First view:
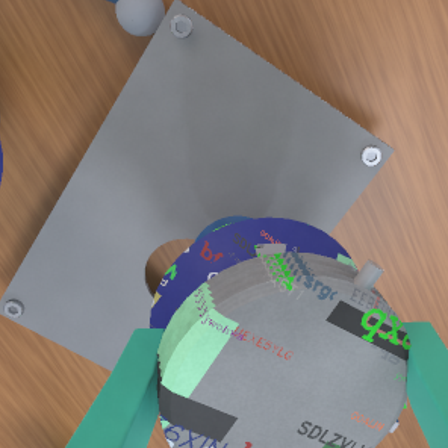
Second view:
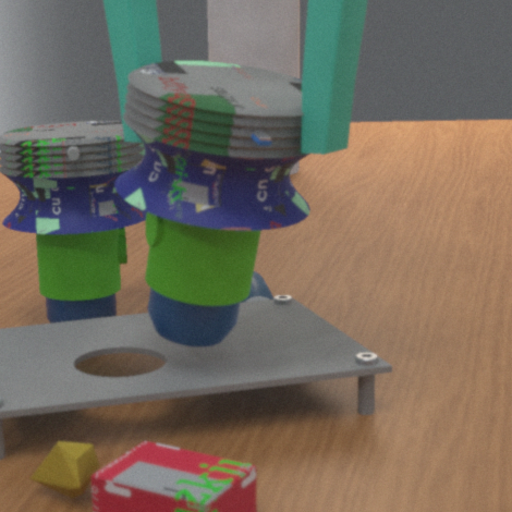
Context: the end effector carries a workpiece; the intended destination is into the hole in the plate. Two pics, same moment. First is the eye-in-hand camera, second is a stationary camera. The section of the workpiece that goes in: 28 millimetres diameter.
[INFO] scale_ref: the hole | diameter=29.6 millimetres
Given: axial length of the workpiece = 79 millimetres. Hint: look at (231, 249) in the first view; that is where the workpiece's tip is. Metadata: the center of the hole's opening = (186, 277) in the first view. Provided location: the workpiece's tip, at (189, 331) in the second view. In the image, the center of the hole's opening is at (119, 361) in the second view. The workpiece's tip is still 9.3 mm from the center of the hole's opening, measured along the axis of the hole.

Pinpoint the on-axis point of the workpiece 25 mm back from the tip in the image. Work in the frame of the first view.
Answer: (246, 284)
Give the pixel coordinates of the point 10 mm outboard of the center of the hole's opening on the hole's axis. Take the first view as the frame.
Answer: (183, 291)
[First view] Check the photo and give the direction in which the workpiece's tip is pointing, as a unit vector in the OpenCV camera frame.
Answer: [-0.23, -0.40, 0.88]
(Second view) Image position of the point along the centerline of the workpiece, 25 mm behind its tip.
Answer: (201, 257)
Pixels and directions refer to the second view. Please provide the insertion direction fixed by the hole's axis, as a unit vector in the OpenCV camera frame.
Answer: [0.07, 0.96, 0.28]
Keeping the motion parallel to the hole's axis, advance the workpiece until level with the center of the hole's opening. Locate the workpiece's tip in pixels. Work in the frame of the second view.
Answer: (190, 358)
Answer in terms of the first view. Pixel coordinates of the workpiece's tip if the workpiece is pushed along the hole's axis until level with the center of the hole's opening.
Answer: (232, 237)
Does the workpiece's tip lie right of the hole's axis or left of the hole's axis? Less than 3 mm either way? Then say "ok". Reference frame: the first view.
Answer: Right
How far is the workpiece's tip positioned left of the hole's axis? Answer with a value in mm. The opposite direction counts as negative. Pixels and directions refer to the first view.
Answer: -13.1
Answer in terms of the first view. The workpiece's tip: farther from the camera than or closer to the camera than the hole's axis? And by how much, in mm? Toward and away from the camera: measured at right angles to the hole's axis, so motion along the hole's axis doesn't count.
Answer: 18.0 mm closer
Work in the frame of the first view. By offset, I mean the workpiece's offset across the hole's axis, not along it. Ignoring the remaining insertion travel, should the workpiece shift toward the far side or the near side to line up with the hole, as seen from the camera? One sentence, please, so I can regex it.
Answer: It should shift toward the far side.
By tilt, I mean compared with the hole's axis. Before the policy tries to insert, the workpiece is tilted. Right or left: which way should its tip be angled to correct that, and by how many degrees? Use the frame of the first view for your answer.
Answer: Right, 12 degrees
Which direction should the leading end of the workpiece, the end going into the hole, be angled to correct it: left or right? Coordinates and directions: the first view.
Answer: right
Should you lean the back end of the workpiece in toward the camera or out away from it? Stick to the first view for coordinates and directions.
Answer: away
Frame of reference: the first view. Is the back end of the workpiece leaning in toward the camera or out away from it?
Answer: toward
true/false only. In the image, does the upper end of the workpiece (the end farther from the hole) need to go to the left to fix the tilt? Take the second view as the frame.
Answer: true
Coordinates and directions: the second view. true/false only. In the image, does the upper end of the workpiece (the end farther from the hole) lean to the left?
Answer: false
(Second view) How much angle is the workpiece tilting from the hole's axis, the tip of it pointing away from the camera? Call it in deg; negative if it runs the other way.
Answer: 8
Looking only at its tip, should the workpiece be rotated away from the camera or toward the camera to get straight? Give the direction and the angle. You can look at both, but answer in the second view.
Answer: Toward the camera, 8°
